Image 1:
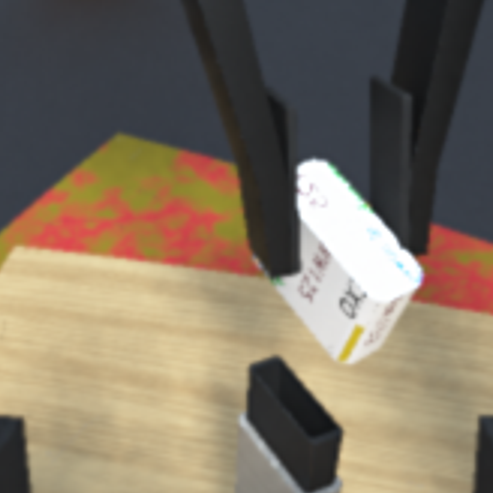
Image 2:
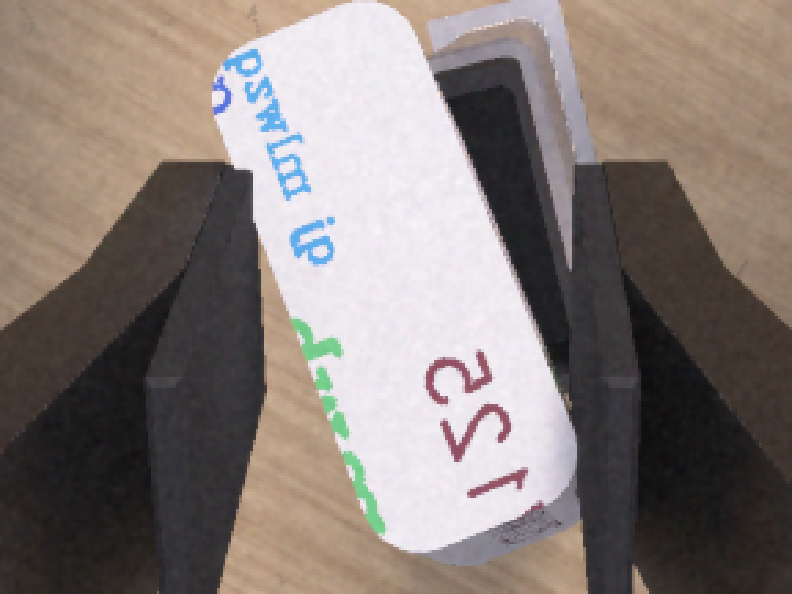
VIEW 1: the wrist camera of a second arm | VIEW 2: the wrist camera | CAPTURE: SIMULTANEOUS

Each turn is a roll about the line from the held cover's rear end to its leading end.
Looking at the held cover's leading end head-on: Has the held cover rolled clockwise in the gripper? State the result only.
Yes
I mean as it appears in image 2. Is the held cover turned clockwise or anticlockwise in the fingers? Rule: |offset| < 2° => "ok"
Anticlockwise
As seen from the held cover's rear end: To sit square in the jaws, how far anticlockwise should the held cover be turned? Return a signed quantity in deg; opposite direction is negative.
-21.3
